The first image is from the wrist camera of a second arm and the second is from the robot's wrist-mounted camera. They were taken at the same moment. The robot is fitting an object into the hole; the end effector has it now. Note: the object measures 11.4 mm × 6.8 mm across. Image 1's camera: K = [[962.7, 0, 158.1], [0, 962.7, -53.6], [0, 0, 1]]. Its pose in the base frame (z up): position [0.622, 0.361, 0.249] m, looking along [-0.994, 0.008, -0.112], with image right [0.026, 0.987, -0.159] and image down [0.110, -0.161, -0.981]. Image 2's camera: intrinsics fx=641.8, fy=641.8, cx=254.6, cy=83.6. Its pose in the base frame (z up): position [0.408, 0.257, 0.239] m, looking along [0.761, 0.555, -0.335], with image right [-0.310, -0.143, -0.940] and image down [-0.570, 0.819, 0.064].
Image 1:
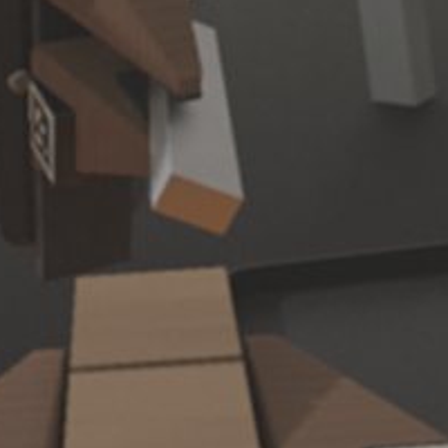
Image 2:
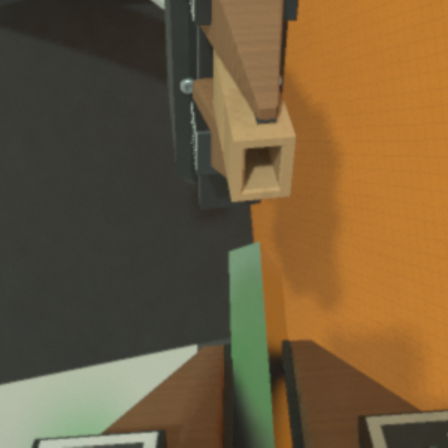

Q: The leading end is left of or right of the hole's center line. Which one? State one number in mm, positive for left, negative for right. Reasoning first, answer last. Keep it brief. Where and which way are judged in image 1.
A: Leading end at [197, 204], hole at [153, 320]
Gap along the axis ≈ 19.5 mm
Pushed straight in, it lands at [210, 284]
Its miss has a component of 60.0 px right
Scale that way ≈ 7.96 px/mm
Offset = 60.0 / 7.96 = 7.5 mm
Final answer: -7.5
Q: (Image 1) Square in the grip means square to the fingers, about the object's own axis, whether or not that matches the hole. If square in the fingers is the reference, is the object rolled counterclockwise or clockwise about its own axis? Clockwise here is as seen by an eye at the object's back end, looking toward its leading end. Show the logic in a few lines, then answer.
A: Across its leading end, its midline runs from [161, 191] to [232, 217]
Square in the fingers, that would run from [158, 203] to [236, 204]
So it's rolled about 22° counterclockwise
Final answer: counterclockwise
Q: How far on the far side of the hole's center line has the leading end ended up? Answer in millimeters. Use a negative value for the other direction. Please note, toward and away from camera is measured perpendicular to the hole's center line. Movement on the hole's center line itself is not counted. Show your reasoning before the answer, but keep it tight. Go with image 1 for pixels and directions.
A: Image 1: leading end at [197, 204], hole at [153, 320]
Image 2: leading end at [255, 262], hole at [262, 170]
Let g be the gap along the axis, d the offset away from image 1's camera, and s the offset to the right in image 1
s ≈ 7.5 mm
In image 1 it looks 15.3 mm out along the axis: 0.59 g - 0.81 d + 0.04 s = 15.3
In image 2 it looks 18.0 mm out along the axis: 0.7 g + 0.2 d + 0.68 s = 18.0
Solving: g = 19.6 mm, d = -4.2 mm
Final answer: -4.2
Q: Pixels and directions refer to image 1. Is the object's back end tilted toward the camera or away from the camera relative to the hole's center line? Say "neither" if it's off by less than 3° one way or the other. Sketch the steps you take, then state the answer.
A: Leading end at [197, 204]
20 mm back along its center line: [190, 129]
If it were straight, that would be at [187, 142]
The difference has a component of 12.6 px toward the camera
At about 5.57 px/mm, that's 12.6 / 5.57 = 2.3 mm
Its back end leans asin(2.3 / 20) = 7° that way, so its leading end points away from the camera
Final answer: toward
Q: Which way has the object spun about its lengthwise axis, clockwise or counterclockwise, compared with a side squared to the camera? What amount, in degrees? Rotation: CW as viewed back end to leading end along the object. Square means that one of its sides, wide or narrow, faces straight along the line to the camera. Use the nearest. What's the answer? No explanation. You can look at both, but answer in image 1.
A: counterclockwise, 30°
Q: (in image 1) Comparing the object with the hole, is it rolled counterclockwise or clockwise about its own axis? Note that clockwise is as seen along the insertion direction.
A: counterclockwise
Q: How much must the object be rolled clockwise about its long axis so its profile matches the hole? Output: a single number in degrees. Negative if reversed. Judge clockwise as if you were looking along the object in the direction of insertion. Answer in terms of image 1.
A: 27
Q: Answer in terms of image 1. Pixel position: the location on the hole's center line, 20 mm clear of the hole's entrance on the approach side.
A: [148, 234]
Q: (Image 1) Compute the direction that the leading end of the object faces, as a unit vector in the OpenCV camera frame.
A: [0.02, 0.36, -0.93]
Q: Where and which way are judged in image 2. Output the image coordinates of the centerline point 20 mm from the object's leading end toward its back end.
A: [261, 352]
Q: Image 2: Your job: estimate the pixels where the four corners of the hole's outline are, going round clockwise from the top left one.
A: [245, 150], [282, 147], [278, 188], [244, 192]
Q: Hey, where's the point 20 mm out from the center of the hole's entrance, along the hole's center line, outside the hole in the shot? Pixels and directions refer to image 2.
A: [280, 238]
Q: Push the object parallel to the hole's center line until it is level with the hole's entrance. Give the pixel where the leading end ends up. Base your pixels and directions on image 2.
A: [241, 195]
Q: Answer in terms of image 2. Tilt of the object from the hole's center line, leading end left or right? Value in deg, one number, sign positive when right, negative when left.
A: 7
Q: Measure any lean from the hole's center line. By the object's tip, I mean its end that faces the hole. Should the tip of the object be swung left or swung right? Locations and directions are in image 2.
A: It should be swung left.
